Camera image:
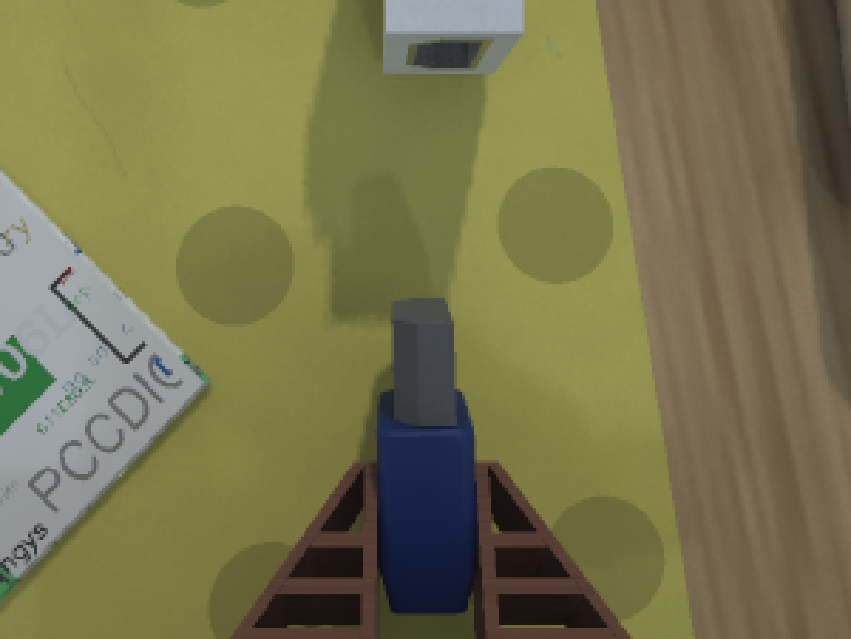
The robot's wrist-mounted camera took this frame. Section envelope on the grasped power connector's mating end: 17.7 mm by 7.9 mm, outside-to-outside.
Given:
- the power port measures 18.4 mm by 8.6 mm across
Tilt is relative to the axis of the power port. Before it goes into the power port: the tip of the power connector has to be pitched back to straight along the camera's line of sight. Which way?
Away from the lens

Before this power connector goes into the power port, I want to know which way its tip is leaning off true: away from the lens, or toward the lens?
Toward the lens

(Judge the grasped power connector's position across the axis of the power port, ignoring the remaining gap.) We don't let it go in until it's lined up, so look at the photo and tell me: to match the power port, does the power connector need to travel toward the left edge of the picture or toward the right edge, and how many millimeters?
Toward the right edge, 4 mm
